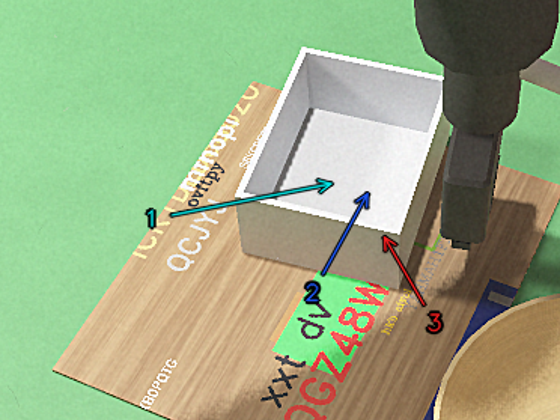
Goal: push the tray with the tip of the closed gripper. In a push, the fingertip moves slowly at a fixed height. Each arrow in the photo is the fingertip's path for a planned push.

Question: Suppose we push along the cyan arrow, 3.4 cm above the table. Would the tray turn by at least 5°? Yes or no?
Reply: Yes
